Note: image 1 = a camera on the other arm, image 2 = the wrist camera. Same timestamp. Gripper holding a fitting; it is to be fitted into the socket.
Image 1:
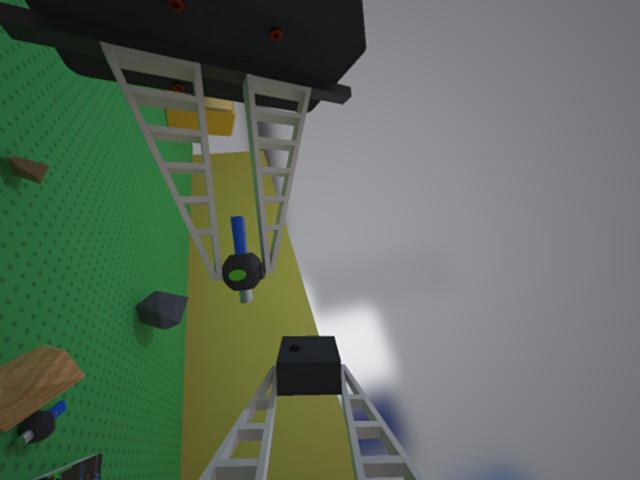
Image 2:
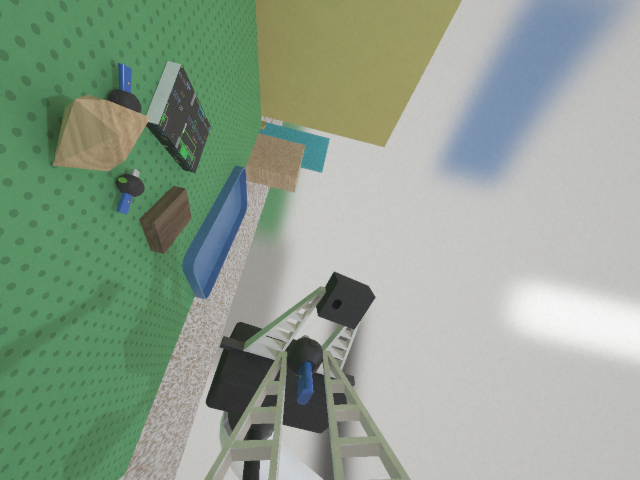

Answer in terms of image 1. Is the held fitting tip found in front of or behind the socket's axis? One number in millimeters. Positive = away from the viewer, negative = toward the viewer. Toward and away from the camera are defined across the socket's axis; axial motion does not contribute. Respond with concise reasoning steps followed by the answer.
Image 1: tip at [246, 301], socket at [294, 348]
Image 2: tip at [304, 339], socket at [336, 304]
Let g be the gap along the axis, d the offset away from image 1's camera, and s the offset to the right in image 1
s ≈ -22.0 mm
In image 1 it looks 20.6 mm out along the axis: 0.91 g + 0.42 d + 0.04 s = 20.6
In image 2 it looks 13.3 mm out along the axis: 0.58 g - 0.66 d + 0.48 s = 13.3
Solving: g = 28.7 mm, d = -11.0 mm
Final answer: -11.0
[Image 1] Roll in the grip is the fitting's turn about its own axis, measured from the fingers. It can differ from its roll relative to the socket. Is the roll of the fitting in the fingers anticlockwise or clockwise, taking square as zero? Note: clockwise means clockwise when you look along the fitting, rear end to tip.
Clockwise
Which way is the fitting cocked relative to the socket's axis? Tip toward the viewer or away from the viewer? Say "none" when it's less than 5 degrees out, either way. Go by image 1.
none
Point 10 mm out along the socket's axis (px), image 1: [293, 329]
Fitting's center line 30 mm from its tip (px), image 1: [239, 235]
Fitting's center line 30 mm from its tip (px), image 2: [304, 382]
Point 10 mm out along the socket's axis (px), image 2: [339, 313]
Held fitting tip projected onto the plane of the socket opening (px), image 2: [301, 310]
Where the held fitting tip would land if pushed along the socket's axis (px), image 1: [248, 363]
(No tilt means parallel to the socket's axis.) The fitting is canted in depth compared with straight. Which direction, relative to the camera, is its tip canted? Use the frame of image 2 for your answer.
Away from the camera
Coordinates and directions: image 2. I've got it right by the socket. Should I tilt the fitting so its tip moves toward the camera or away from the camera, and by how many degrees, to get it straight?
Tip toward the camera, 4°
